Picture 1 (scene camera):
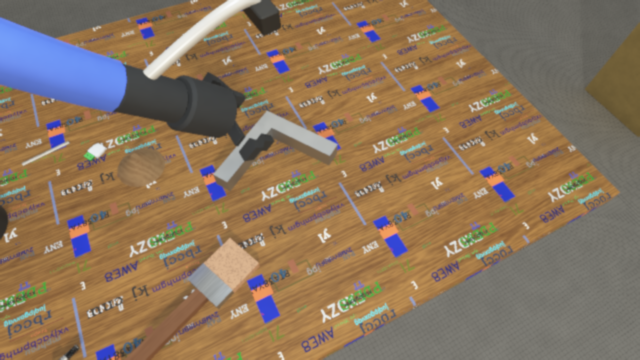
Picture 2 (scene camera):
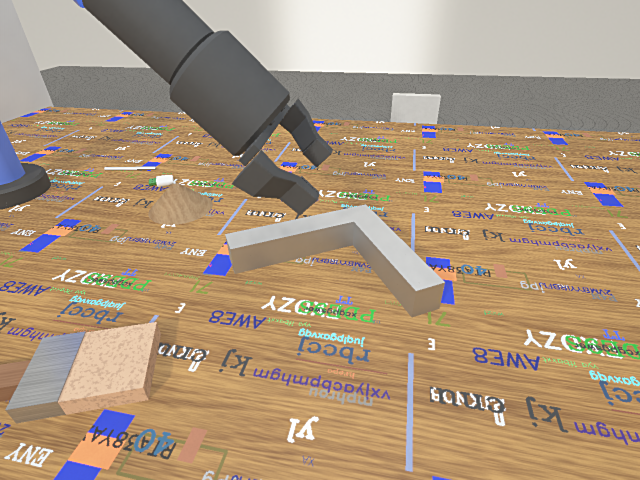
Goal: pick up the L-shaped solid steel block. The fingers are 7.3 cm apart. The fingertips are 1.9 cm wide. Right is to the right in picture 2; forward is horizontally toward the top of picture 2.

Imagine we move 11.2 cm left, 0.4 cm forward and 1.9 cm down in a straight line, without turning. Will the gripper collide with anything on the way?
No
